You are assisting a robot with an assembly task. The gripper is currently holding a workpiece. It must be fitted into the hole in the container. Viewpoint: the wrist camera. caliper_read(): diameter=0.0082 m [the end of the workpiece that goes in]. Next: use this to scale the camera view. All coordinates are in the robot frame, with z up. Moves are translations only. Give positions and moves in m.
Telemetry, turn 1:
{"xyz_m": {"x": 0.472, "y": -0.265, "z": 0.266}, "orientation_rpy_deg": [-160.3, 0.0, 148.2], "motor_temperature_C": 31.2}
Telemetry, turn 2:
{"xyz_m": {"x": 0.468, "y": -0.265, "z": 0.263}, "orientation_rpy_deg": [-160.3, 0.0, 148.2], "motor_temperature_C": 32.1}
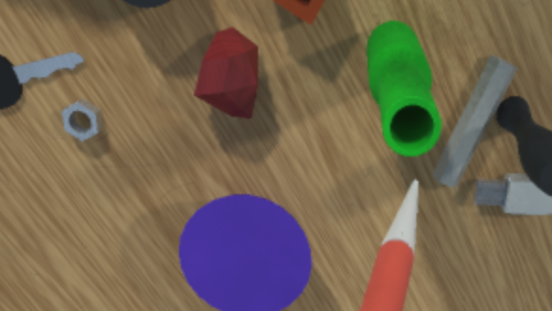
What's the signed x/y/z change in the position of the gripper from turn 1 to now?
{"x": -0.004, "y": 0.000, "z": -0.003}
